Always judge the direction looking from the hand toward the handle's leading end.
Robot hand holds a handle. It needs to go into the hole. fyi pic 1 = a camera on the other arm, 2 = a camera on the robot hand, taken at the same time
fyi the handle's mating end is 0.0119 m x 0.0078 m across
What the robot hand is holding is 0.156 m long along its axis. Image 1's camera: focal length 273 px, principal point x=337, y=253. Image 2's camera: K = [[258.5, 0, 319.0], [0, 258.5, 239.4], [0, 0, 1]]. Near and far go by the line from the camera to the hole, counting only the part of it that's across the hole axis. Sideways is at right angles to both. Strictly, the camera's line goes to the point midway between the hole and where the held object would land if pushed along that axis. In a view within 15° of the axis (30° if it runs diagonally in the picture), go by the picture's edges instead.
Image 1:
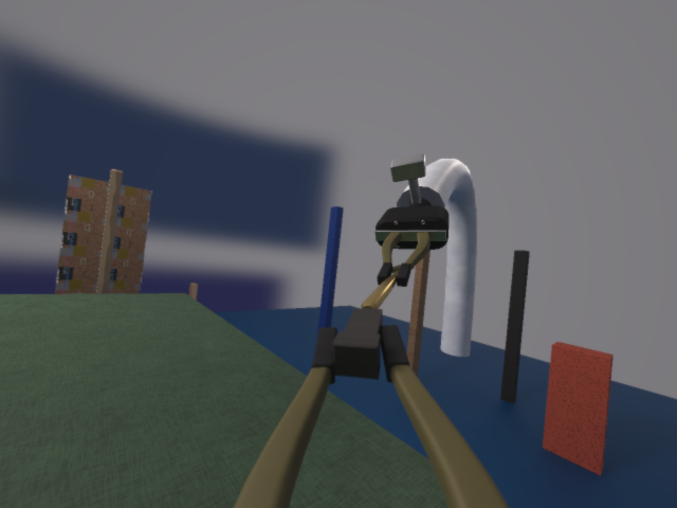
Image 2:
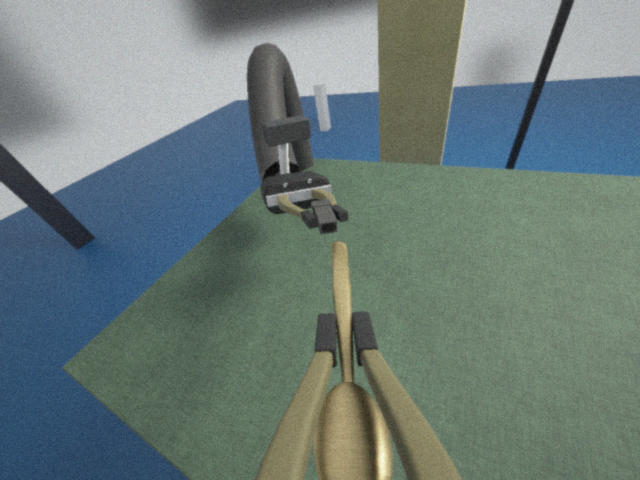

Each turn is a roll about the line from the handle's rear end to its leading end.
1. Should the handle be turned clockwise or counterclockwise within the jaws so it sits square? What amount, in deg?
counterclockwise, 9°

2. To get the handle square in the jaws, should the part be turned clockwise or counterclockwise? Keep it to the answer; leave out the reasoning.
counterclockwise
